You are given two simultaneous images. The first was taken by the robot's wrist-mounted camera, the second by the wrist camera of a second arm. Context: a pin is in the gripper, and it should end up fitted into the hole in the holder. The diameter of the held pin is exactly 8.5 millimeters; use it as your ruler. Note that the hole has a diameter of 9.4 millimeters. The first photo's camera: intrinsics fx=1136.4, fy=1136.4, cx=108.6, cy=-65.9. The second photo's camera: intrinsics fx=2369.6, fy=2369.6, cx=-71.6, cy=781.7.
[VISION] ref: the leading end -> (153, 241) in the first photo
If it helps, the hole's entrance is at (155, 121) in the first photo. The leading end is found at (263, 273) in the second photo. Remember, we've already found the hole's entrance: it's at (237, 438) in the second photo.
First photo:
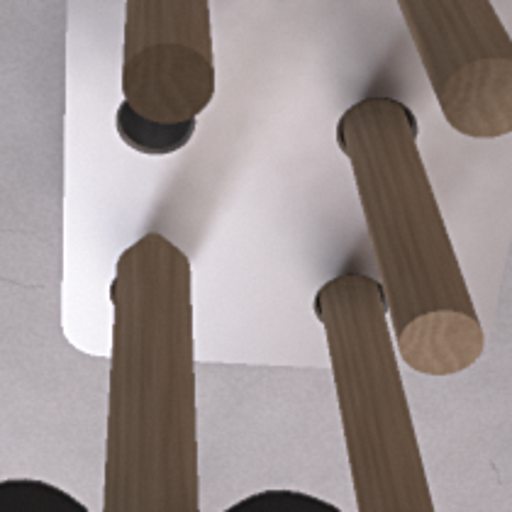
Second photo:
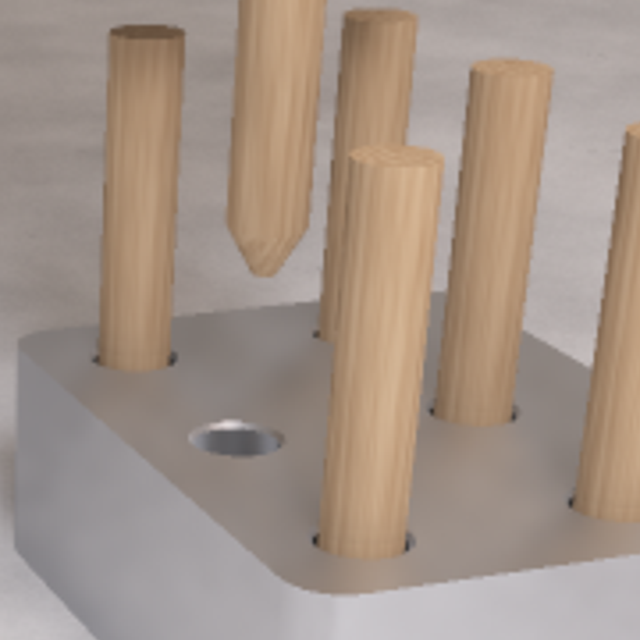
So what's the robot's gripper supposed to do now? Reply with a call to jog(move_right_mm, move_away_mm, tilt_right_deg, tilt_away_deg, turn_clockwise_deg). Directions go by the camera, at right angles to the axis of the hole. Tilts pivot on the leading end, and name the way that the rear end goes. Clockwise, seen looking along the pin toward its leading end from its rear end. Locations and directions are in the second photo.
jog(-1.7, 3.3, 0, 0, 0)

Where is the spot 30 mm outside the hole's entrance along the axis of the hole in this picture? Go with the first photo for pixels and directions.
(154, 279)

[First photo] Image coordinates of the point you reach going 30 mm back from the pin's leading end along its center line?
(151, 453)

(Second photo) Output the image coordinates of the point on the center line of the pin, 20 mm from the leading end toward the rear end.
(277, 75)

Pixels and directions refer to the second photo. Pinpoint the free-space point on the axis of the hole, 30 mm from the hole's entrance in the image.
(255, 160)

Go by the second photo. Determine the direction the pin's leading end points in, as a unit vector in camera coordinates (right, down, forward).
[0.00, 0.88, 0.48]

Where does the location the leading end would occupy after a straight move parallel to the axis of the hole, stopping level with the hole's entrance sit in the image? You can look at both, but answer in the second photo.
(251, 450)

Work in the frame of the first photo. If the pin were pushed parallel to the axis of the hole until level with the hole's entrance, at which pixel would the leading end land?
(154, 145)
